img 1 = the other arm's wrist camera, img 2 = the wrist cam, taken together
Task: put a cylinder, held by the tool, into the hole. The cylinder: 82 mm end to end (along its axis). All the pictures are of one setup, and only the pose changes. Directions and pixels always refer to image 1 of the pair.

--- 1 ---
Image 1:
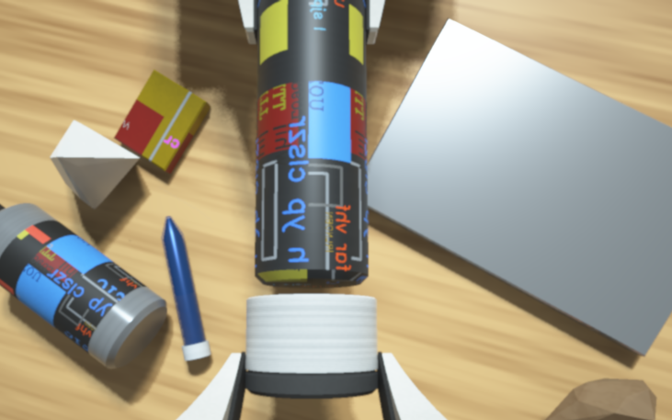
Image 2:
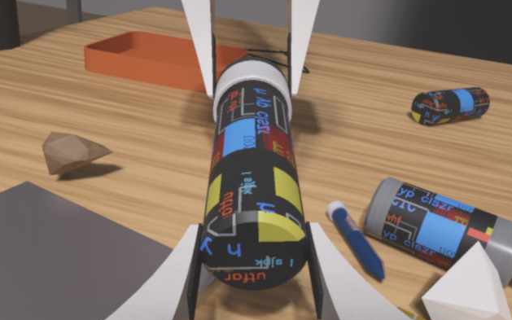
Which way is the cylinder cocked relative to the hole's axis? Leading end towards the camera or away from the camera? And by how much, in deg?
0 deg
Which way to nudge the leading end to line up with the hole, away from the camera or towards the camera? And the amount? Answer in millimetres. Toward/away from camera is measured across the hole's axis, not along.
0 mm
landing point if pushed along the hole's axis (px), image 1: (311, 299)
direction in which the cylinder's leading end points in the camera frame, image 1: [0.00, 0.99, -0.11]

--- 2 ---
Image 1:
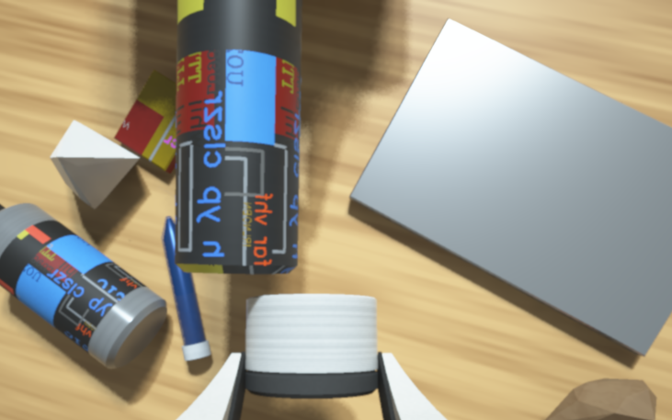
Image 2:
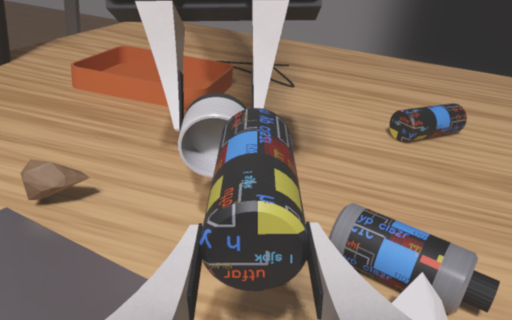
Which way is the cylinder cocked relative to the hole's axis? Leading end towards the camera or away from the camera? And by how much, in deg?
9 deg away
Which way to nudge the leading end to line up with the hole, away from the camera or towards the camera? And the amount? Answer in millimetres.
7 mm away
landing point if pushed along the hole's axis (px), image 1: (236, 296)
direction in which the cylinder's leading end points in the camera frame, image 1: [-0.02, 1.00, 0.03]

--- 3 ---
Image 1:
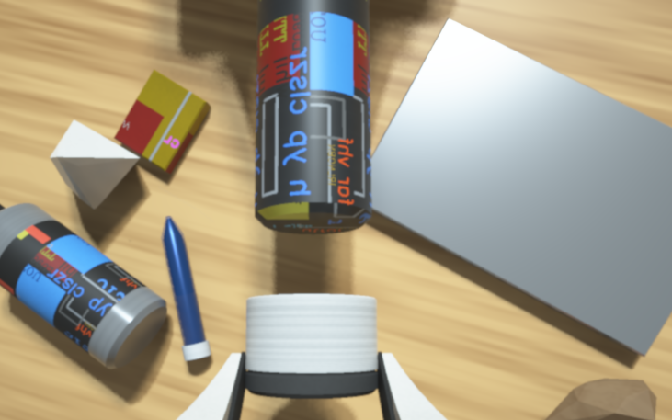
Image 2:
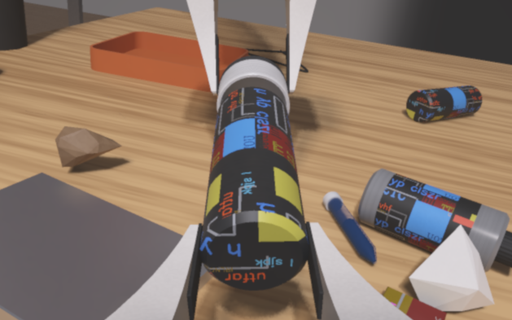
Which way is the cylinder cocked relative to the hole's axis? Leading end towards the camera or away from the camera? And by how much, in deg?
0 deg
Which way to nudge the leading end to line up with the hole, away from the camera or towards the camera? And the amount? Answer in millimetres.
5 mm away
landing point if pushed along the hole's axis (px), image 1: (313, 297)
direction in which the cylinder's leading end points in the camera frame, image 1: [0.00, 0.99, -0.11]

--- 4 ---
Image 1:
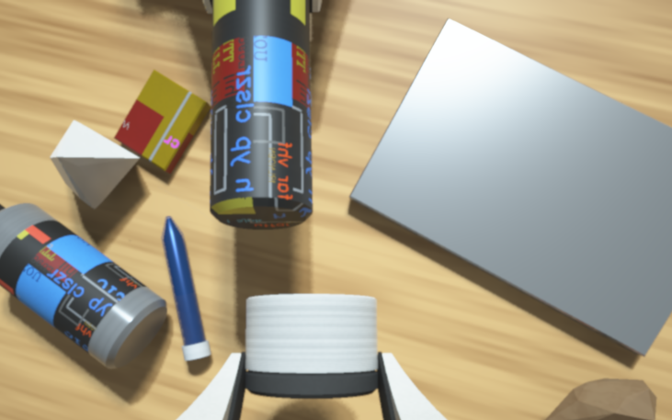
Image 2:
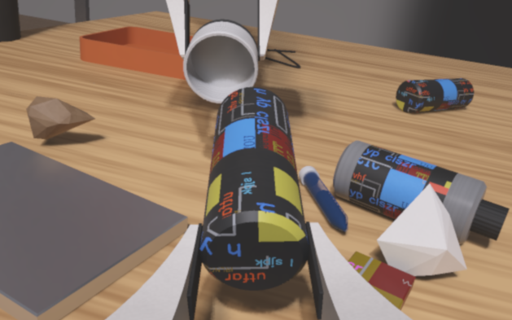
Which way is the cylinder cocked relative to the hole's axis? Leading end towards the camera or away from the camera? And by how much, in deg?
2 deg towards
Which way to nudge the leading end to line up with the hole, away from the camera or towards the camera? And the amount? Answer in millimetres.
13 mm towards
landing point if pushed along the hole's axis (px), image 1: (260, 302)
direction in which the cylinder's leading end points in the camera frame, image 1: [0.02, 0.99, -0.15]

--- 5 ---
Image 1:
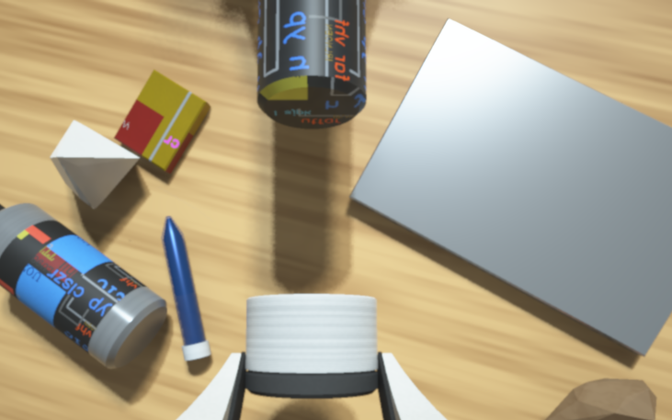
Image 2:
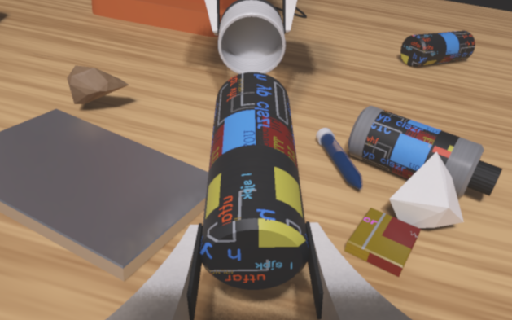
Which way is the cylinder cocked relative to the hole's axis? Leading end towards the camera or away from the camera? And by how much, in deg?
0 deg
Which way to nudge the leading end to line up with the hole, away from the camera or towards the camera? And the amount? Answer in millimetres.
0 mm
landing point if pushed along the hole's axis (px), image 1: (311, 299)
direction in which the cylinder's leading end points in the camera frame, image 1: [0.00, 0.99, -0.12]

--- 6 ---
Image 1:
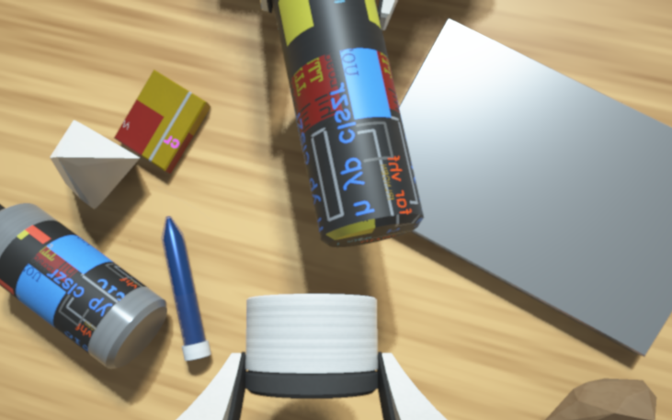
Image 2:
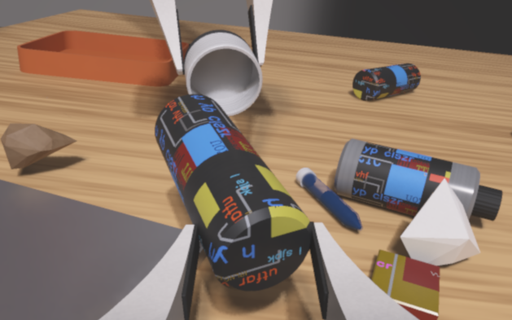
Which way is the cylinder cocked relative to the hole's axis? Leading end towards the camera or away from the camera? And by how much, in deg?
1 deg away
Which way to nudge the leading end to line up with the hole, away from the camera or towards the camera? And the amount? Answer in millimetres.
11 mm towards
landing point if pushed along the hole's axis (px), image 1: (374, 301)
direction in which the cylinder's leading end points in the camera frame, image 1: [0.19, 0.98, -0.11]
